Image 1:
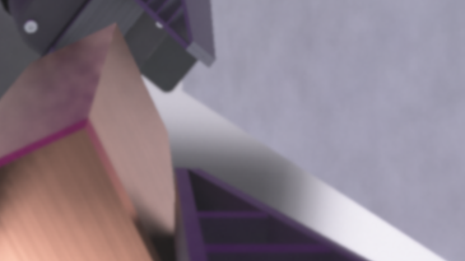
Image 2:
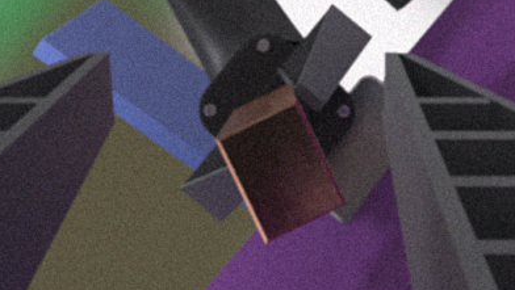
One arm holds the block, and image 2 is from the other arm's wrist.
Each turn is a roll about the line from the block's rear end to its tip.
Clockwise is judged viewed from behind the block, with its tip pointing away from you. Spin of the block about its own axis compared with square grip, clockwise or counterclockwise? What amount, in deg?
24.8° counterclockwise
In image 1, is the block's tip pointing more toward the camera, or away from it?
Away
